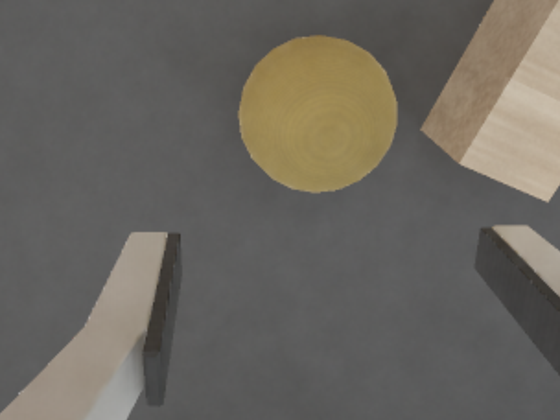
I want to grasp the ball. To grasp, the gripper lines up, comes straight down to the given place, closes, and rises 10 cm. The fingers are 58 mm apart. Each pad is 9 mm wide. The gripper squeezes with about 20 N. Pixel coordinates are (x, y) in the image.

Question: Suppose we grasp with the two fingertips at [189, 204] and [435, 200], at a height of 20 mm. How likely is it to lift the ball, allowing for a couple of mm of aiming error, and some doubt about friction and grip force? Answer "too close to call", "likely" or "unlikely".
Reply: unlikely
